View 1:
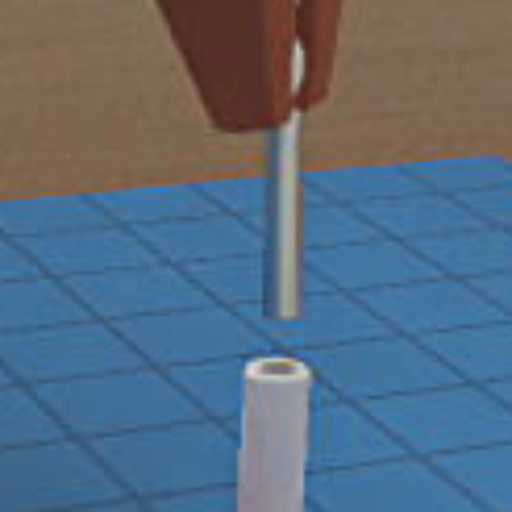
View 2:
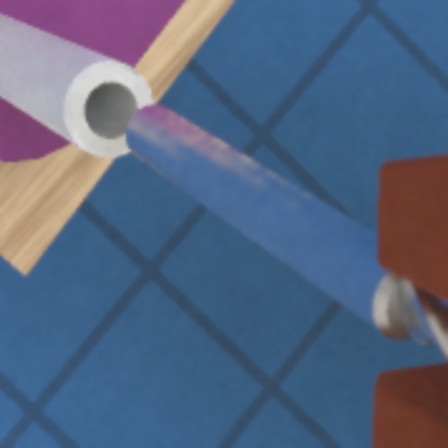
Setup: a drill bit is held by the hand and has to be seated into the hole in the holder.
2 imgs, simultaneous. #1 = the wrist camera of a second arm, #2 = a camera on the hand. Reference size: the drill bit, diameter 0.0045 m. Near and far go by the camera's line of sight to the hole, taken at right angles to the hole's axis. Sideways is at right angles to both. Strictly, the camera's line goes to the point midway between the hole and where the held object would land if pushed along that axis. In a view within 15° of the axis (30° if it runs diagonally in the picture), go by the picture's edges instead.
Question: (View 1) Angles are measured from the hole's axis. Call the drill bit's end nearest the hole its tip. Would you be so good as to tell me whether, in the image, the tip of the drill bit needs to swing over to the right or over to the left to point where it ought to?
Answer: It needs to swing 2° over to the left.

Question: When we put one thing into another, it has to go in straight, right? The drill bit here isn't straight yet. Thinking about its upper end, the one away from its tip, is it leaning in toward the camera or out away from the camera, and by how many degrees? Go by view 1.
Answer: Out away from the camera, 8 degrees.
